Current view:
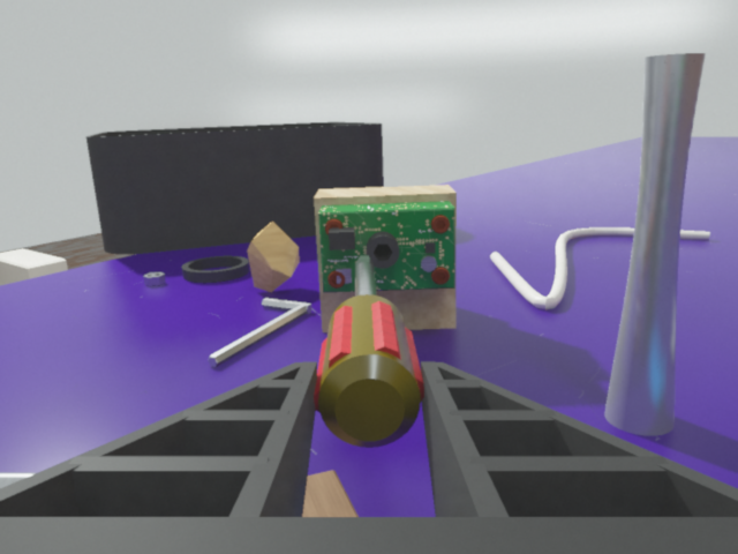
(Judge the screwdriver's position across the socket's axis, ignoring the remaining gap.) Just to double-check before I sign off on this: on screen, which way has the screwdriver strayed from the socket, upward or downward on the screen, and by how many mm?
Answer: Downward, 1.1 mm

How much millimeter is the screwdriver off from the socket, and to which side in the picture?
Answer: 6.4 mm to the left
